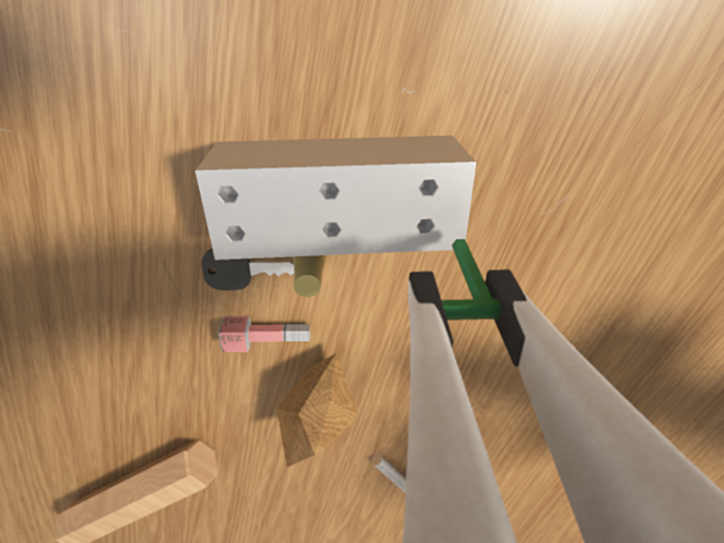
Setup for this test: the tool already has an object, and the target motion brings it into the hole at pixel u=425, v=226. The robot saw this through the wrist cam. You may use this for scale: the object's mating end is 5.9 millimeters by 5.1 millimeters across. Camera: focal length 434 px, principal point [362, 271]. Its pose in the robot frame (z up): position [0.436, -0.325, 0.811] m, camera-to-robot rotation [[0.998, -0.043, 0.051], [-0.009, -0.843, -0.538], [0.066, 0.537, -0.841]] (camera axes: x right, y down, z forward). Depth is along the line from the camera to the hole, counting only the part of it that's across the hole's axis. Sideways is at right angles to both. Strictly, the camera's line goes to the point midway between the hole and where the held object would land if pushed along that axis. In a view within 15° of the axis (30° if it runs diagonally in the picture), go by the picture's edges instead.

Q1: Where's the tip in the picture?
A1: [459, 244]
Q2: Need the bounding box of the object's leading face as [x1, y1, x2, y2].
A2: [451, 238, 467, 250]
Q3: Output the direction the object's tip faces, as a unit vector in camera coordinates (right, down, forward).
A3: [-0.02, -0.54, 0.84]
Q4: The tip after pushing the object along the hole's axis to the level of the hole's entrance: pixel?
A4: [452, 231]
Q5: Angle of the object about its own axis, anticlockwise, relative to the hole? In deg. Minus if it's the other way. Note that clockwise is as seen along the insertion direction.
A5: 0
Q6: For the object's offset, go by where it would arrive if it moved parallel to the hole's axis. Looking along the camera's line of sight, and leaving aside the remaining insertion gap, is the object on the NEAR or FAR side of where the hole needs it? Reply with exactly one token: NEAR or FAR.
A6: FAR
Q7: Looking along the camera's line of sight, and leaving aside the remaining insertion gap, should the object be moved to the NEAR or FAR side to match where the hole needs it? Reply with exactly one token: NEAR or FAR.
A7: NEAR
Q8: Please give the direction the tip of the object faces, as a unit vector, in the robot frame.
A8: [0.05, 0.00, -1.00]
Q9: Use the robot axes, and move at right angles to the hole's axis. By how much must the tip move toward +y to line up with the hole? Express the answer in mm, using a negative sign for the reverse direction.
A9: 2
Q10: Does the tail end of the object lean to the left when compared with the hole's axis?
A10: Yes
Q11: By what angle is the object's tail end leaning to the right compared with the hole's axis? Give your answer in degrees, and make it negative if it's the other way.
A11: -2
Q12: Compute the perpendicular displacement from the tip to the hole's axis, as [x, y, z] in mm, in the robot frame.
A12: [-10.3, 2.3, 0.0]
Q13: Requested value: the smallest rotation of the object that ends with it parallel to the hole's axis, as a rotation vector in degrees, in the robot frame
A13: [0, 3, 0]
